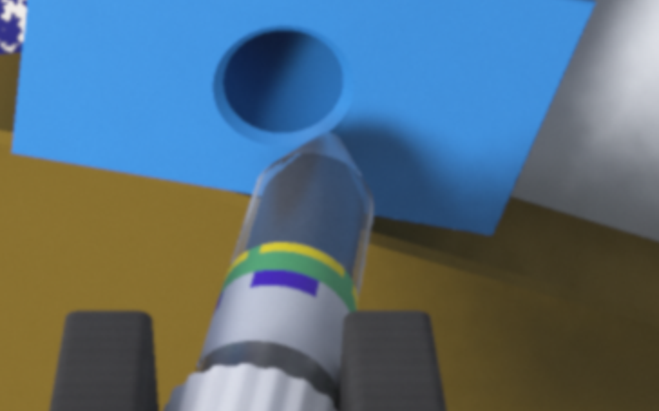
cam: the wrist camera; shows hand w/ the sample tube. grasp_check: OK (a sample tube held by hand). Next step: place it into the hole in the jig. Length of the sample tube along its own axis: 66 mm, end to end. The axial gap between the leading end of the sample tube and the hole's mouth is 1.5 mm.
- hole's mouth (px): [283, 88]
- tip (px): [328, 144]
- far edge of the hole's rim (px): [287, 138]
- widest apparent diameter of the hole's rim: 121 px
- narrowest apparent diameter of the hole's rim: 103 px
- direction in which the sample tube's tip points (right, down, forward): [0.19, -0.61, 0.77]
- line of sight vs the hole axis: 31.7°
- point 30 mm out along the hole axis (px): [289, 225]
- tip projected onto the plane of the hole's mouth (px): [327, 138]
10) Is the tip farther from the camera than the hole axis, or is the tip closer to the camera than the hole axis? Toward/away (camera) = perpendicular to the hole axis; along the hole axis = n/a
farther
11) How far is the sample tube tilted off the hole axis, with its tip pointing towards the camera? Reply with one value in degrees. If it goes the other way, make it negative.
-1.8
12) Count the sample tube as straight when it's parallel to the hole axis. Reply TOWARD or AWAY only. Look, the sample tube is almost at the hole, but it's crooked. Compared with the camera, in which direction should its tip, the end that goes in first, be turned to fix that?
TOWARD
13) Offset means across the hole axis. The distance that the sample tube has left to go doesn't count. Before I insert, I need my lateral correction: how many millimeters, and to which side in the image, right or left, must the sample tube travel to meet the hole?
5.6 mm, left
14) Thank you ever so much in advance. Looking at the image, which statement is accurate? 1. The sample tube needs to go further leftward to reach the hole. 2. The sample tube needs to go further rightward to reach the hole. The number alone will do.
1
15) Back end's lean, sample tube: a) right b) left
b
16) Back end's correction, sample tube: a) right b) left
a
